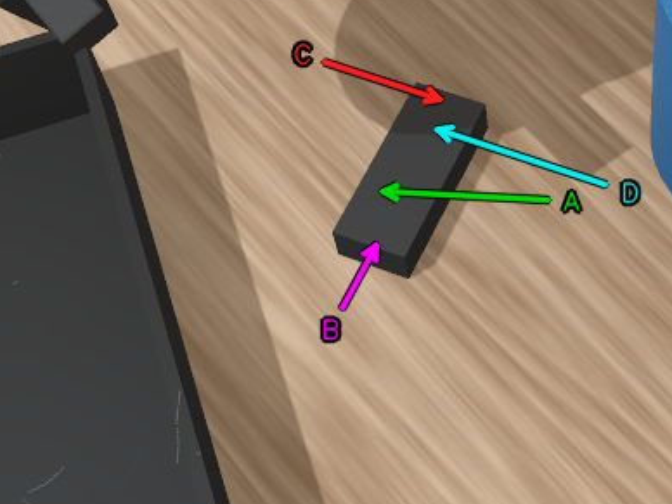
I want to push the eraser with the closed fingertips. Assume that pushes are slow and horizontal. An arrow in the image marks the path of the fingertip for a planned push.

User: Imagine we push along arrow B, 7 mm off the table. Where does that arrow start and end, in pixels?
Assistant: From (342, 308) to (376, 245)

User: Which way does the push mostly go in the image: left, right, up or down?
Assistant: up

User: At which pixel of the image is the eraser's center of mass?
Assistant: (412, 178)

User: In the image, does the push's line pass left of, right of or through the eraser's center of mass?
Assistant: Through it

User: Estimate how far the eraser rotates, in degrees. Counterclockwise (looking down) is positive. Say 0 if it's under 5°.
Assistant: 0
